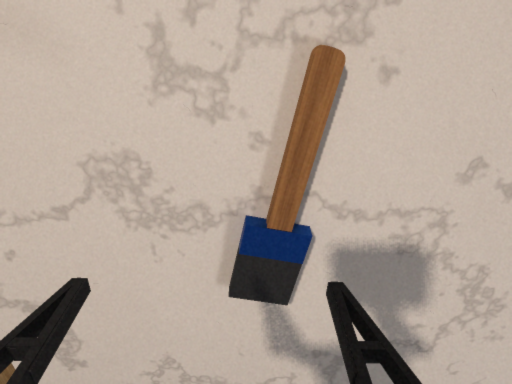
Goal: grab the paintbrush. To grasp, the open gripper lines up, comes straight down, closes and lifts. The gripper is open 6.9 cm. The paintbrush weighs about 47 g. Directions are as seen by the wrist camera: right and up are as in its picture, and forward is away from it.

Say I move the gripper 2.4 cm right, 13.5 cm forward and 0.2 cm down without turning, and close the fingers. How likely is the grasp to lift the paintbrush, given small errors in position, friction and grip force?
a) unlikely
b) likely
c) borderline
a

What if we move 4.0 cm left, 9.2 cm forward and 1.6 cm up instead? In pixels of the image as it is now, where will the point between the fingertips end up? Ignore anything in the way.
[160, 212]

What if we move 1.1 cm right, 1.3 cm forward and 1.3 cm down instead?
[246, 316]

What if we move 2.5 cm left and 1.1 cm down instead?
[122, 323]

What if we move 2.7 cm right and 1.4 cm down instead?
[303, 334]

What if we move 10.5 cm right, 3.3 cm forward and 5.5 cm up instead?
[490, 121]

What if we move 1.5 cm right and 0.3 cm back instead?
[260, 289]

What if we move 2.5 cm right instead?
[296, 286]
